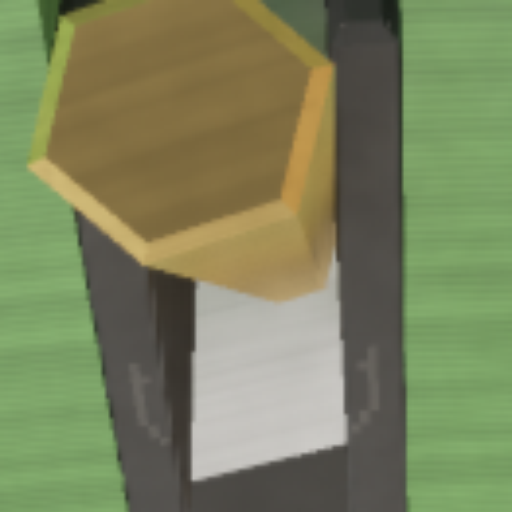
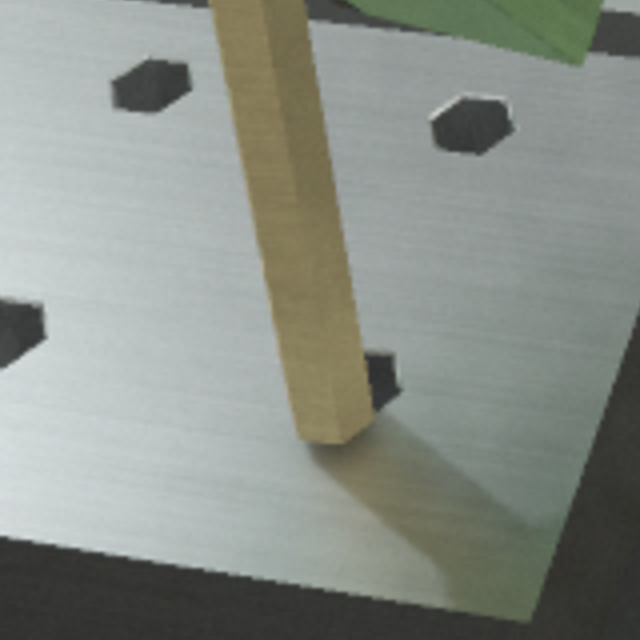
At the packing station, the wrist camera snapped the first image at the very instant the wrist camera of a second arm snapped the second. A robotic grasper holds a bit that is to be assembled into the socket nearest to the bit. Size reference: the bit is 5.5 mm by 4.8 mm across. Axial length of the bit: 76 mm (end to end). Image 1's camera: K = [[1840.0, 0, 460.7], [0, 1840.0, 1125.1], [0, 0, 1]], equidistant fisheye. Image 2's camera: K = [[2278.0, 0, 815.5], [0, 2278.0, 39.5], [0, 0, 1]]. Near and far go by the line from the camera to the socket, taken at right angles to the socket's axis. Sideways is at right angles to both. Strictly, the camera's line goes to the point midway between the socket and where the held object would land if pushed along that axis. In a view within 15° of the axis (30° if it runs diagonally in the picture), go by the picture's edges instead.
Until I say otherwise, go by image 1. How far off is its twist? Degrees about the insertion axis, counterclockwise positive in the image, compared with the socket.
+4

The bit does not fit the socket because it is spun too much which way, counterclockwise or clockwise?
counterclockwise

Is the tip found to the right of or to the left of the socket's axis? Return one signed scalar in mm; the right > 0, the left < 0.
1

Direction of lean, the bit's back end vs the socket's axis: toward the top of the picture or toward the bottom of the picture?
Up

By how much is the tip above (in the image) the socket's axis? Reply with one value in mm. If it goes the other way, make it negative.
-3

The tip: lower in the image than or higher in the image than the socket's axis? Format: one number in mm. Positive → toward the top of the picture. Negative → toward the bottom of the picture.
-3

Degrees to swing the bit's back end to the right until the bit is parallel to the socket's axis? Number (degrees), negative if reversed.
1

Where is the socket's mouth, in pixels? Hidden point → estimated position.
(278, 204)

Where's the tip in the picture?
(289, 257)

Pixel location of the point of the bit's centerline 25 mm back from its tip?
(275, 238)

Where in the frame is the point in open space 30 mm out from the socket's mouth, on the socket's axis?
(265, 246)

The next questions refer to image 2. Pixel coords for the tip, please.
(333, 418)

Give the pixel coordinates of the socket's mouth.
(353, 383)

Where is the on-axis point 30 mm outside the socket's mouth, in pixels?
(252, 38)

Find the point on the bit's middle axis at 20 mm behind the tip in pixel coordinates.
(287, 171)

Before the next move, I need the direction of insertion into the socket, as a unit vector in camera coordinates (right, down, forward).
[0.05, 0.73, 0.68]

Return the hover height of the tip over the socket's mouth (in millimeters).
0

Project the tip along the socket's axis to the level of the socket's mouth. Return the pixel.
(334, 422)

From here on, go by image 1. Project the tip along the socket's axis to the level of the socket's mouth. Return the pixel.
(289, 257)
